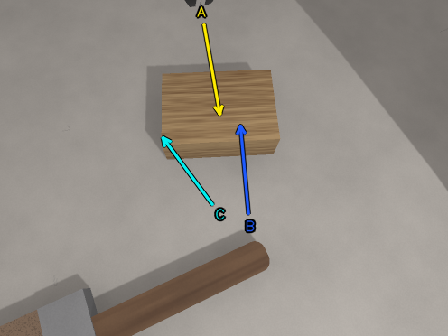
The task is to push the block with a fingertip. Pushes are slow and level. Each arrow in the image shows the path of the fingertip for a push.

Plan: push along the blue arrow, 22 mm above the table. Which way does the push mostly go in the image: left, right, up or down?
up

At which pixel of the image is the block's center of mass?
(218, 114)

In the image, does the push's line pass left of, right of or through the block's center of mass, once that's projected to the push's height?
Right of it

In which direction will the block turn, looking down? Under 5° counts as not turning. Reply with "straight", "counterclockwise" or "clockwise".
counterclockwise
